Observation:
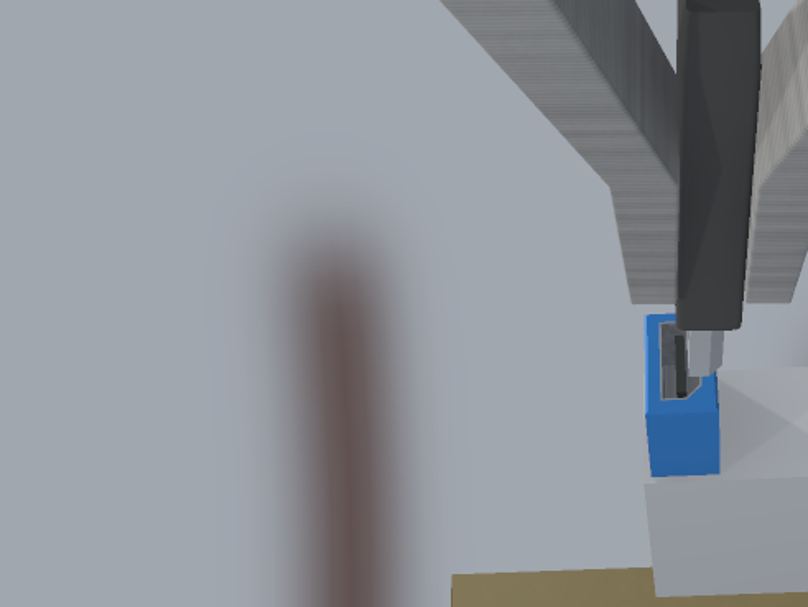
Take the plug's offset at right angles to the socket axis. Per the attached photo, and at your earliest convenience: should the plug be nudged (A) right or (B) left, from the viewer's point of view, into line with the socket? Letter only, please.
B

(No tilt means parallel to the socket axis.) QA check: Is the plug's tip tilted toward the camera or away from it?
The tip is tilted 4° toward the camera.

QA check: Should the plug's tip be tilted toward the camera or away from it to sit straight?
The tip should be tilted 4° away from the camera.

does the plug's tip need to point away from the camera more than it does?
yes

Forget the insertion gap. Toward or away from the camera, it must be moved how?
Away from the camera

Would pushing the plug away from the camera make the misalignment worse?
No

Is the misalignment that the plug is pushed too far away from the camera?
No

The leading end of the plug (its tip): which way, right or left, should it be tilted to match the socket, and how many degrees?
Right, 3°

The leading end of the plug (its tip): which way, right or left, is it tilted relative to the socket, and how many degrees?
Left, 3°
